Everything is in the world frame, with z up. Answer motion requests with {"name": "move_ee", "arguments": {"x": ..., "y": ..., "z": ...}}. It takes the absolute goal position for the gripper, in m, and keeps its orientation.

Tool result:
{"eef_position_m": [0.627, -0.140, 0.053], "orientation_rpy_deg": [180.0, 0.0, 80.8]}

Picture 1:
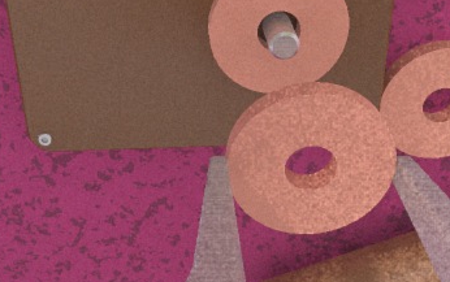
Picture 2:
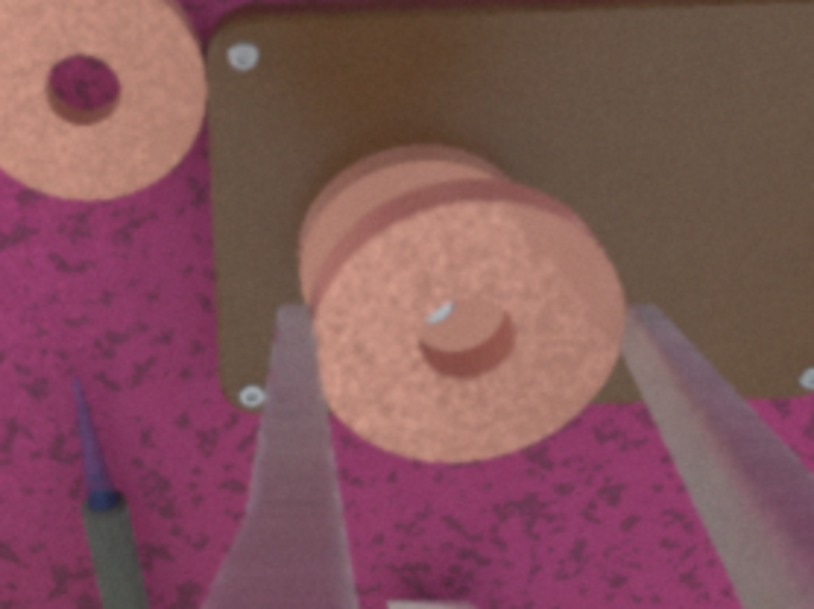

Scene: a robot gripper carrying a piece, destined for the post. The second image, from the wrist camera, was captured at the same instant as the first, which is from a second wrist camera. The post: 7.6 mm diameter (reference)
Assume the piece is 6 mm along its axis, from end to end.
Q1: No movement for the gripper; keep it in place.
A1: {"name": "move_ee", "arguments": {"x": 0.627, "y": -0.140, "z": 0.053}}

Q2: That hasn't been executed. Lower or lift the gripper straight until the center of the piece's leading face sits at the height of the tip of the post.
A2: {"name": "move_ee", "arguments": {"x": 0.627, "y": -0.140, "z": 0.027}}
